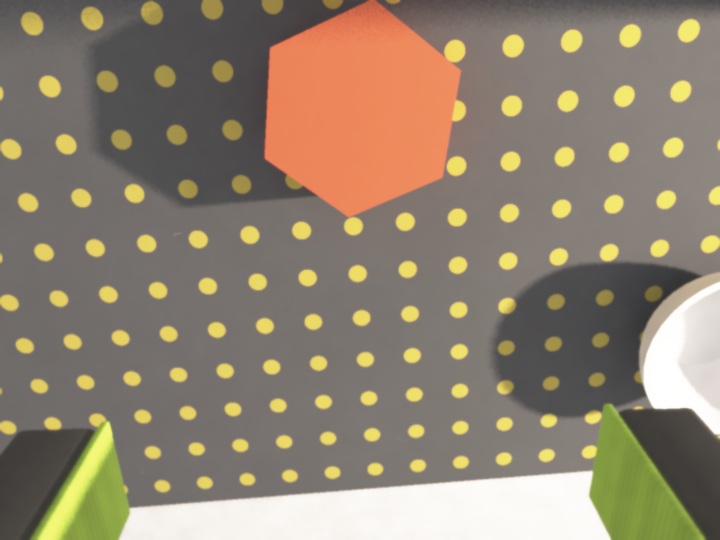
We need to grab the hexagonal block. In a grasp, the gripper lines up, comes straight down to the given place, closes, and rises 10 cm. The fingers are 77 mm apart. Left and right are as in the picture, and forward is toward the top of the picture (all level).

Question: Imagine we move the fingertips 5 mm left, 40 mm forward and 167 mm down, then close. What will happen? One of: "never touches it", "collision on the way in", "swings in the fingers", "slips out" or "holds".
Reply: collision on the way in

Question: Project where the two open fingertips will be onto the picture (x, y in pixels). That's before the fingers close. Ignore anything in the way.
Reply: (240, 92) and (434, 86)
